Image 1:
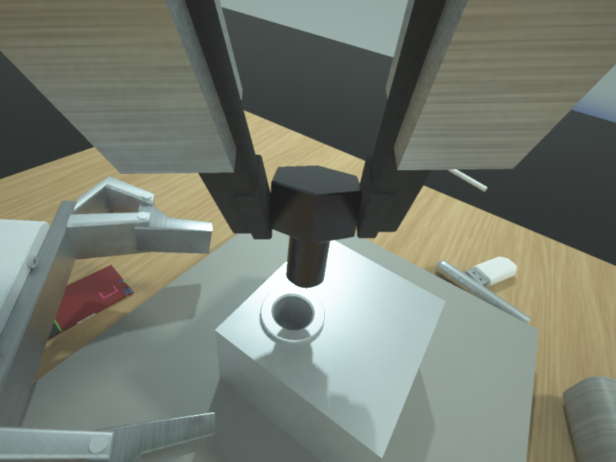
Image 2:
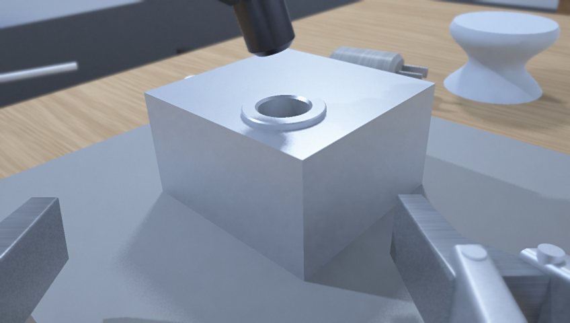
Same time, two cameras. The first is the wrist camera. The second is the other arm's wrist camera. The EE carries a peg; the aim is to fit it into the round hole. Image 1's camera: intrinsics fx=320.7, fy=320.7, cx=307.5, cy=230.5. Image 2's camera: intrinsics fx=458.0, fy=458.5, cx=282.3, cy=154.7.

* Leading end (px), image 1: (304, 280)
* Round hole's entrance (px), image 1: (293, 311)
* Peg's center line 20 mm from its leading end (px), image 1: (310, 231)
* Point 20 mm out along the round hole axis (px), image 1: (299, 278)
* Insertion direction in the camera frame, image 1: [-0.14, 0.74, 0.66]
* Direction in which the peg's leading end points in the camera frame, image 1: [-0.11, 0.89, 0.45]
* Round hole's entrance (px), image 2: (283, 105)
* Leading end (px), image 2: (273, 49)
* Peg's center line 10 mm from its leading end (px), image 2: (262, 15)
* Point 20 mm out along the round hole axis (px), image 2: (281, 38)
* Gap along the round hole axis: 16.0 mm
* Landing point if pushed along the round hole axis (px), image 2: (276, 102)
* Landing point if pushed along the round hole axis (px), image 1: (299, 305)
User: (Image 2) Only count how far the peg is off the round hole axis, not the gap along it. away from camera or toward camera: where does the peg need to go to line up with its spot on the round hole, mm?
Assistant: toward camera, 2.9 mm
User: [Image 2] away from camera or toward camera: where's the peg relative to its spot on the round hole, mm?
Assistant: away from camera, 2.9 mm
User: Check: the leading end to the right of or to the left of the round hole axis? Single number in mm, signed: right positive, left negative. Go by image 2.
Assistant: -2.2
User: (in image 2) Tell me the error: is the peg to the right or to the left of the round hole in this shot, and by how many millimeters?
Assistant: To the left, 2.2 millimeters
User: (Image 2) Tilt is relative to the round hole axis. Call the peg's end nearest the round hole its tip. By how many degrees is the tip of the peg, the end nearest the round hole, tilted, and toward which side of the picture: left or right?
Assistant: 15° to the right
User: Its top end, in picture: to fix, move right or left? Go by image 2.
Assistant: right
